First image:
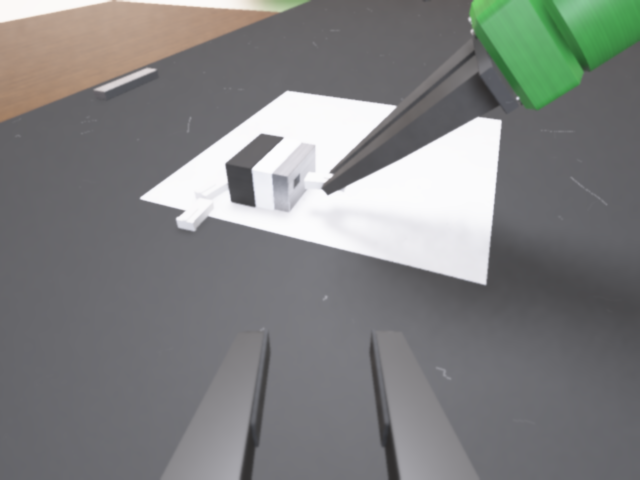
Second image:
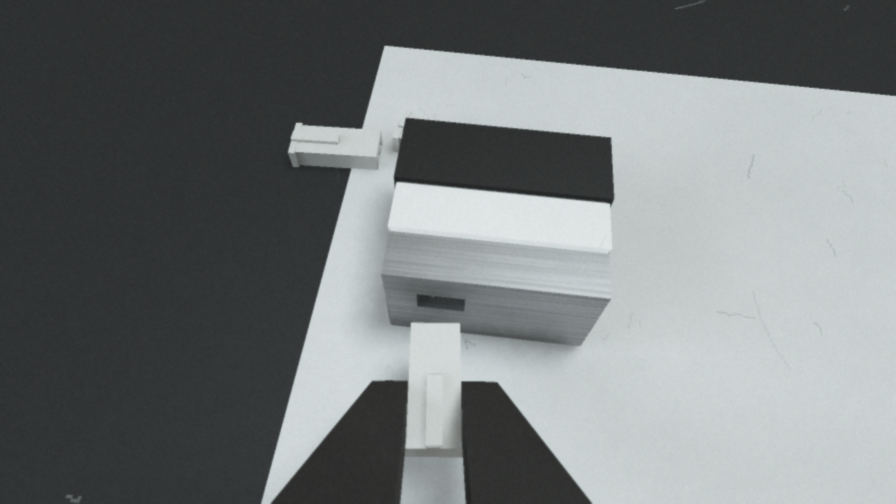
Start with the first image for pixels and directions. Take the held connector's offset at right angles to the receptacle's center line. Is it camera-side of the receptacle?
Yes.
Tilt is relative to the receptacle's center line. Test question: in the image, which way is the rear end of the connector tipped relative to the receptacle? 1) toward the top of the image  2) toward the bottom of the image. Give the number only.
1
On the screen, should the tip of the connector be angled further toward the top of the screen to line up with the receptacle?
Yes
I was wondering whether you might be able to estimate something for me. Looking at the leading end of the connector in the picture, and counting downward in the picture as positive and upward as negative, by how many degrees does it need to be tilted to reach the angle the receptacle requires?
-6.4°
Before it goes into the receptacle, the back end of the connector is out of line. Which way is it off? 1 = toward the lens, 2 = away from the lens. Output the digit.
2
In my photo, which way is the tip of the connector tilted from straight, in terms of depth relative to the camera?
Toward the camera
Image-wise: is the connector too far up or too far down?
Too far up
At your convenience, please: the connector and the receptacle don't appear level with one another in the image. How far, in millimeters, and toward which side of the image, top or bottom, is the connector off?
Toward the top, 1.7 mm
